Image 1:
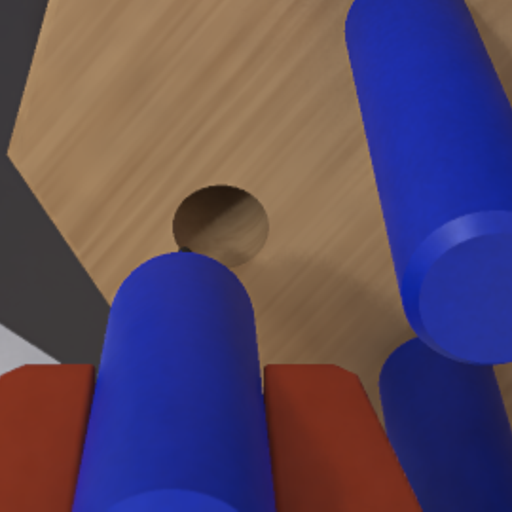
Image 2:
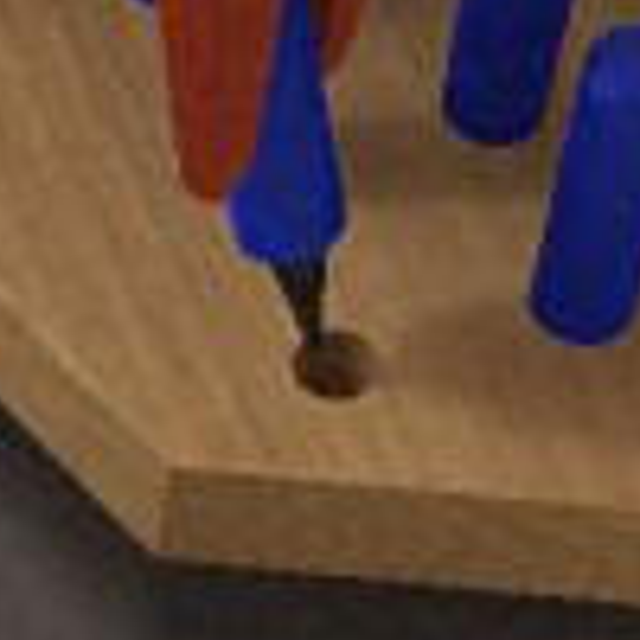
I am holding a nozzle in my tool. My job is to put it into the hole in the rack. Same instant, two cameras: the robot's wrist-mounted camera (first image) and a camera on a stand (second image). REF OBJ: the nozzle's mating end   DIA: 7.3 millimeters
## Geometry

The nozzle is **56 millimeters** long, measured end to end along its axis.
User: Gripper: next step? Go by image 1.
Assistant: Swing the nozzle's rear end 18 deg to the far side, pivoting on its tip. Move the nozzle 3 mm right and 1 mm to the far side. Then push it straight in.

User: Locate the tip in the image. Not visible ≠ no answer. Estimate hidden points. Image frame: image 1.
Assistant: (184, 254)

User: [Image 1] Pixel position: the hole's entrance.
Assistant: (220, 227)

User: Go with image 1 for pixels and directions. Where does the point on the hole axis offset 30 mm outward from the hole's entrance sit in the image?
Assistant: (223, 464)

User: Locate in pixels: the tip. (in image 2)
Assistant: (315, 348)

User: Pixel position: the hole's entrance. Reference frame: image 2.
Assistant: (335, 365)

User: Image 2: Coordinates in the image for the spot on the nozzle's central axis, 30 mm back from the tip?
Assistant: (271, 130)

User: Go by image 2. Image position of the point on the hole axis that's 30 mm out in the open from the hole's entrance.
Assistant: (368, 184)

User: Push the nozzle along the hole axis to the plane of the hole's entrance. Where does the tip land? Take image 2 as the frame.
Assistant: (310, 381)

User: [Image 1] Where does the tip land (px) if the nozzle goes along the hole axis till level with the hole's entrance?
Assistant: (185, 217)

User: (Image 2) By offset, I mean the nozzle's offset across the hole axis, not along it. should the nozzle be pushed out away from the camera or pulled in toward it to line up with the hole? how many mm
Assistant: pushed out away from the camera, 3 mm

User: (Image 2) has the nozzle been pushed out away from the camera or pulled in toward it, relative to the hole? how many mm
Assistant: pulled in toward the camera, 3 mm

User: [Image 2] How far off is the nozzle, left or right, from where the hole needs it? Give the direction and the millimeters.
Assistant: 2 mm left

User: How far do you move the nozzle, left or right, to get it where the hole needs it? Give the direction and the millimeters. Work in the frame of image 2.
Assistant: 2 mm right
